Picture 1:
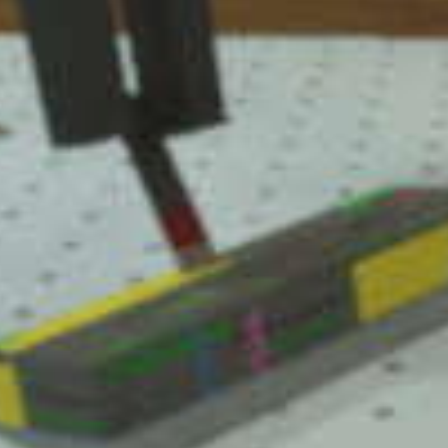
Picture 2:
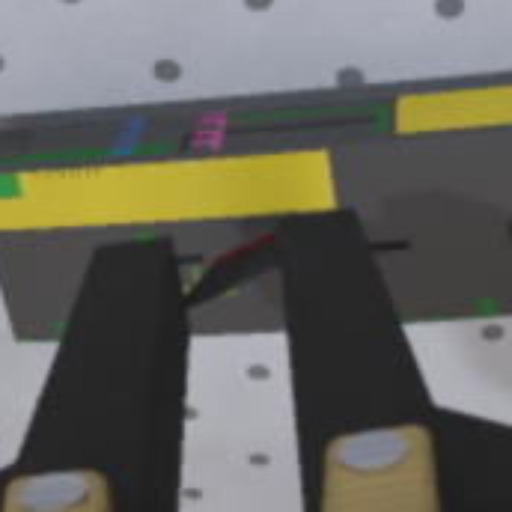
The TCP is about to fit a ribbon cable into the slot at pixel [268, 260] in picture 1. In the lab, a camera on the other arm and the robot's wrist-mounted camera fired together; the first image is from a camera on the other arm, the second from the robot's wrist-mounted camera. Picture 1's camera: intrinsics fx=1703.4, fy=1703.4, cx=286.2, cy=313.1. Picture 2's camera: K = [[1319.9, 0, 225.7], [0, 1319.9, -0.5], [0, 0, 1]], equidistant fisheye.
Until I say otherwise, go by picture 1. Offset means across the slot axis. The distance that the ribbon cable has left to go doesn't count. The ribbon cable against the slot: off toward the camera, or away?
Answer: toward the camera
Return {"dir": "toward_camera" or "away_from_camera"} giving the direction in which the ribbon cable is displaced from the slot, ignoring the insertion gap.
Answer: {"dir": "toward_camera"}
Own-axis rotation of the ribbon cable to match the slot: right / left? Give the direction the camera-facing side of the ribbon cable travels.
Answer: left
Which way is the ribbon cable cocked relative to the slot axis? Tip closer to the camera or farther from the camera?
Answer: closer
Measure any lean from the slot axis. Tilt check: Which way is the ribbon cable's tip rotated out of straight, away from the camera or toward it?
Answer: The tip is rotated 17° toward the camera.
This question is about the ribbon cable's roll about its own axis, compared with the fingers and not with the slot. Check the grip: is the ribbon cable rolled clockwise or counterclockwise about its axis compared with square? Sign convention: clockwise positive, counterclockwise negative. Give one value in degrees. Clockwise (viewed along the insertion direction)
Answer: -17
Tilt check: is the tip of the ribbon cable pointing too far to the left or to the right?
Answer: right
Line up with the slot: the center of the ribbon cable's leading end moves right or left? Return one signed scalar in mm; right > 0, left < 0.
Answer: 10
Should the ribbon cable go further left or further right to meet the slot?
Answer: right
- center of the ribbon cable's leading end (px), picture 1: (202, 270)
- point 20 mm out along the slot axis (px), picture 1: (246, 135)
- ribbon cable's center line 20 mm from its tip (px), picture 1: (149, 152)
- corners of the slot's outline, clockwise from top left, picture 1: (238, 271), (293, 249), (298, 249), (243, 272)
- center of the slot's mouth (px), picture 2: (358, 249)
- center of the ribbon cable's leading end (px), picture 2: (268, 232)
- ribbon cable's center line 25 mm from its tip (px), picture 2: (233, 279)
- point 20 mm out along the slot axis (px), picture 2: (349, 351)
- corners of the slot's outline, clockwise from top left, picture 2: (306, 249), (409, 241), (410, 250), (307, 257)
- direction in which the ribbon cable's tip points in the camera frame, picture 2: [0.17, -0.02, 0.98]
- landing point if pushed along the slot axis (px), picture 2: (269, 226)
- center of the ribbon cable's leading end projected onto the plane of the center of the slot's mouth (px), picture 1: (203, 277)
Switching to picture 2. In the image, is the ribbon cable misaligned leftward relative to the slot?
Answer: Yes
